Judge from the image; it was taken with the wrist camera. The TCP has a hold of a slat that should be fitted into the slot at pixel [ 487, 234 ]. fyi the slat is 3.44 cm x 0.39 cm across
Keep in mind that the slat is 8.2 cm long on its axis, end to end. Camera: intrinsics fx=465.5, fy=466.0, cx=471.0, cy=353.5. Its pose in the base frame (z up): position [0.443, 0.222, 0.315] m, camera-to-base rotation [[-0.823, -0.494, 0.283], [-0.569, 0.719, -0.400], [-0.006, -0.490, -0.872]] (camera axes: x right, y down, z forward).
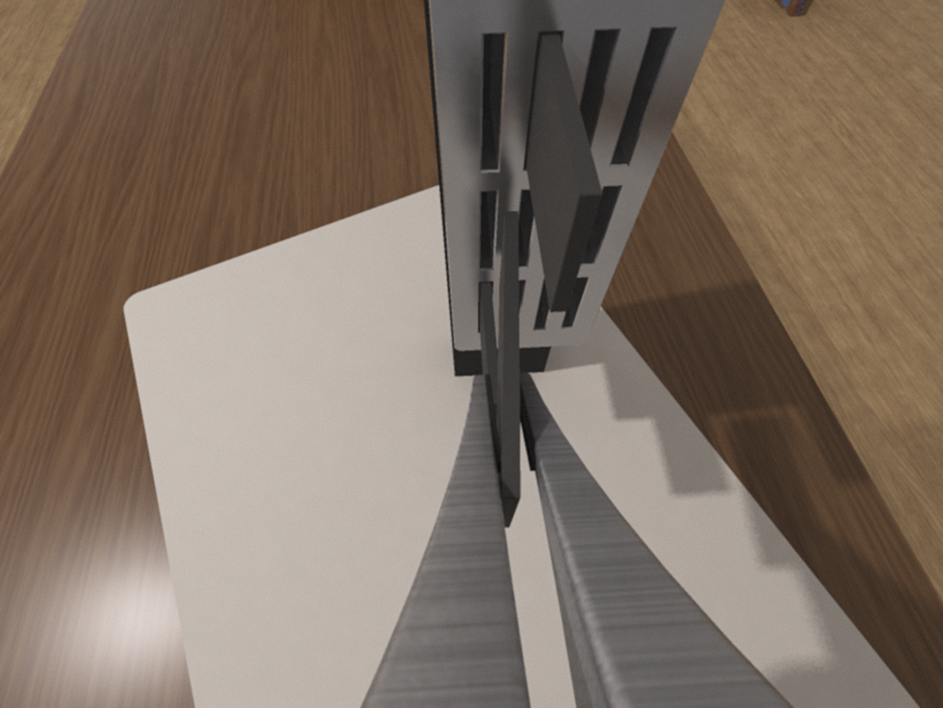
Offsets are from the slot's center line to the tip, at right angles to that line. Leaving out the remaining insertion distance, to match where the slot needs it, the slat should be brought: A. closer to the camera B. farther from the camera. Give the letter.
A

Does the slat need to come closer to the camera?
Yes.

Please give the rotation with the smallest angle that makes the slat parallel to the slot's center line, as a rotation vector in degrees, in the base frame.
[0, 0, 6]

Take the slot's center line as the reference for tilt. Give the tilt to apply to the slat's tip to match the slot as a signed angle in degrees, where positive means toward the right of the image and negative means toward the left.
-5°

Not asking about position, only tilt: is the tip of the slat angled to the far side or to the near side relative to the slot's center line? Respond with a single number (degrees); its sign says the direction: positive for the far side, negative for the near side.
1

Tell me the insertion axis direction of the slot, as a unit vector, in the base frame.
[0.61, -0.79, 0.00]

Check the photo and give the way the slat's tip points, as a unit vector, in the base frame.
[0.53, -0.85, -0.01]

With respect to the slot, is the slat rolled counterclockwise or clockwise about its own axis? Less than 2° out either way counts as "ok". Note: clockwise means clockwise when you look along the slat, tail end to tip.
ok
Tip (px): (507, 251)
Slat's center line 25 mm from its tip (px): (507, 315)
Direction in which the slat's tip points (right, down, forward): [0.04, -0.87, 0.50]

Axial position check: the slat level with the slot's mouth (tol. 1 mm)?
No
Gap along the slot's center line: 7 mm
